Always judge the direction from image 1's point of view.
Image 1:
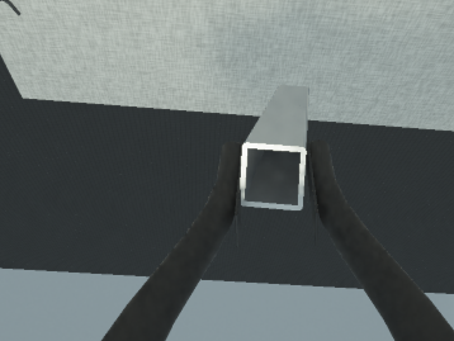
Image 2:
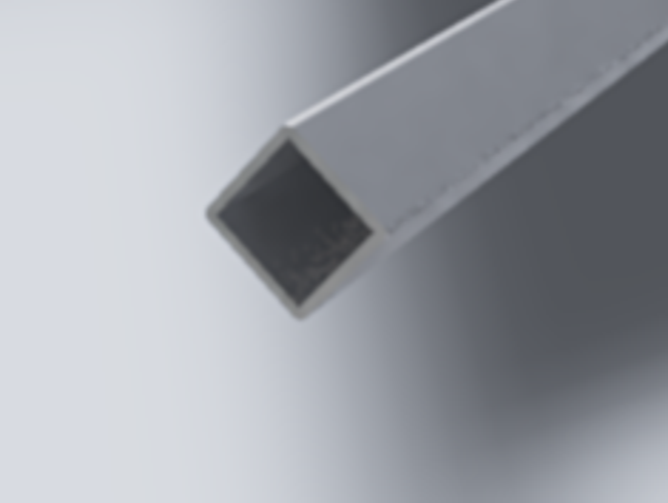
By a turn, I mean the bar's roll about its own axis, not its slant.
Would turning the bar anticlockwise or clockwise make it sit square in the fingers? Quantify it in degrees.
5° anticlockwise
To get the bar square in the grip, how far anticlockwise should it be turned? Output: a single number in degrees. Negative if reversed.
5
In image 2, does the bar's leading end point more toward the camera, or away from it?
Toward
